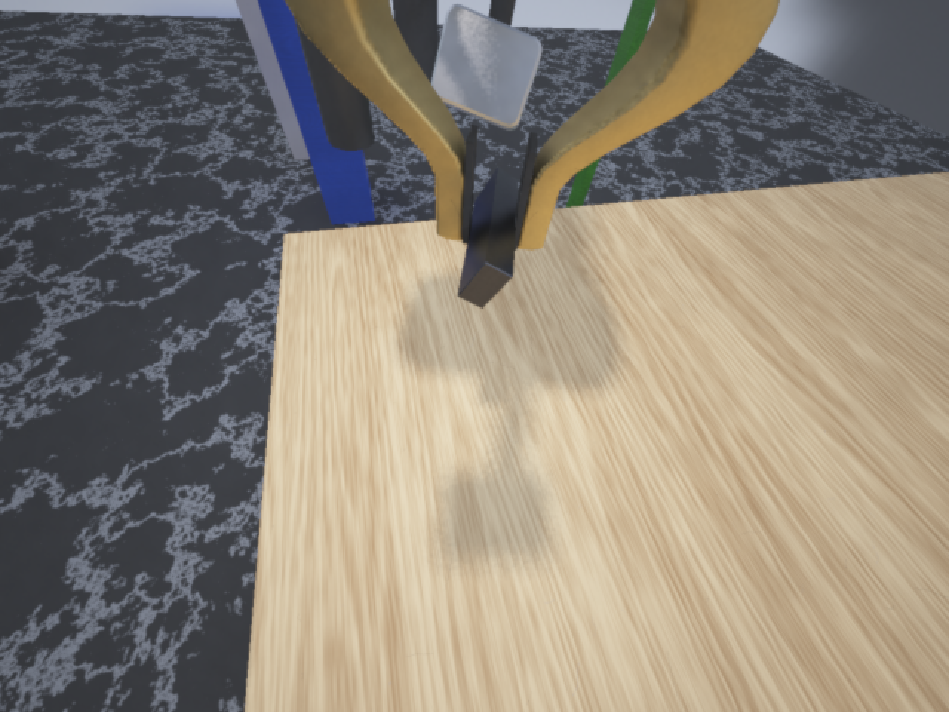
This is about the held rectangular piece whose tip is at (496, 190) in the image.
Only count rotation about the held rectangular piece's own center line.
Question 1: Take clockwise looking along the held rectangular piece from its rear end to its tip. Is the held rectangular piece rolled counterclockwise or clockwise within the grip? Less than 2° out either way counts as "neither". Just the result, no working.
clockwise
